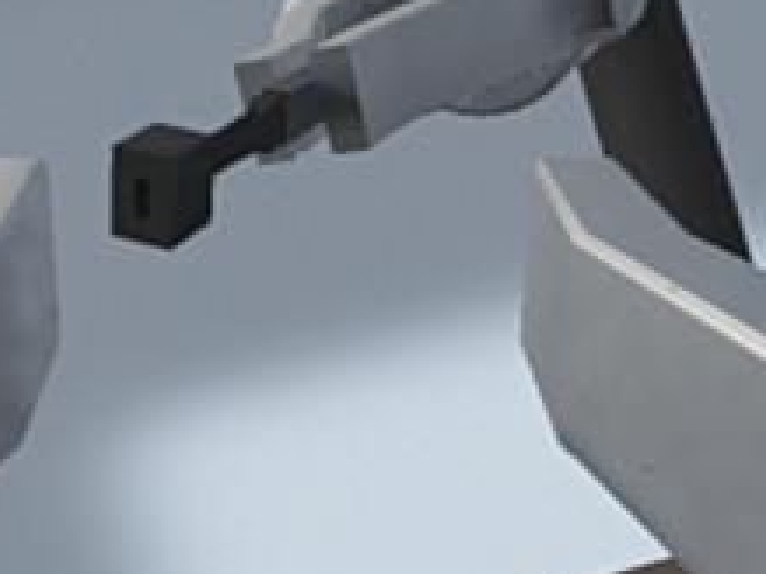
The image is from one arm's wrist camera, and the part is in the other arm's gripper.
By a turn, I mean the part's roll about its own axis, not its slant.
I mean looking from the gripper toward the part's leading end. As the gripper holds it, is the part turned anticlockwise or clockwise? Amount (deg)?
20° anticlockwise
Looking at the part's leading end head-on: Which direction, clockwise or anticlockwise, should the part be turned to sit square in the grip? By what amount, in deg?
20° anticlockwise
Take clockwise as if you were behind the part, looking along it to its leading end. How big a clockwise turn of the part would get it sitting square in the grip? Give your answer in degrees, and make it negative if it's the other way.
+20
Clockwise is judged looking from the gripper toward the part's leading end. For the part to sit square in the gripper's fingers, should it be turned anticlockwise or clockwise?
Clockwise
